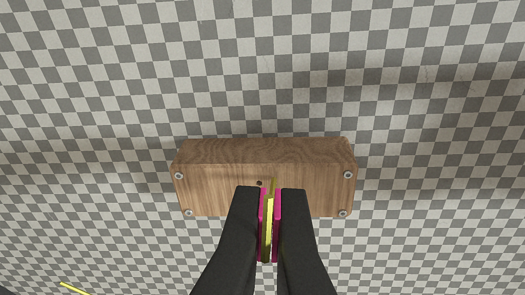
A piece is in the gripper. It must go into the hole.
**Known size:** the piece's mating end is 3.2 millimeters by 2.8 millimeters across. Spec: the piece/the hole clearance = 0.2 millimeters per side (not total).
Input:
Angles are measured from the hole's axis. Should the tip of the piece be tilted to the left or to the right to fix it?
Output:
The tip should be tilted to the left.
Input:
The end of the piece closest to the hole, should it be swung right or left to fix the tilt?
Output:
It should be swung left.
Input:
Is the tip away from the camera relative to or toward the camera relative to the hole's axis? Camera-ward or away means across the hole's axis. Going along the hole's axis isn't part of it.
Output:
Toward
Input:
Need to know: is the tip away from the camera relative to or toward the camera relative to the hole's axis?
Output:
Toward
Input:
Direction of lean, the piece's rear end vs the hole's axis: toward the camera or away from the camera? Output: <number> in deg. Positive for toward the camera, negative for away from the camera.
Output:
15
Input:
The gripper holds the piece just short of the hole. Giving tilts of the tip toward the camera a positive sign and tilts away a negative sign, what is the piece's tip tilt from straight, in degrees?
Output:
-15°
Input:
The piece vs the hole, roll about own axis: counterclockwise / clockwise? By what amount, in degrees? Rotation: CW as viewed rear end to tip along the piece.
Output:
Unclear from this view: probably between 34 deg clockwise and 16 deg counterclockwise. A closer look or another angle would help.
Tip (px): (274, 179)
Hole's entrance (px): (258, 183)
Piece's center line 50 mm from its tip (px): (267, 238)
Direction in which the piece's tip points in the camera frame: [0.08, -0.30, 0.95]
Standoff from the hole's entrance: 2 mm
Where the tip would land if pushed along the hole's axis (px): (274, 177)
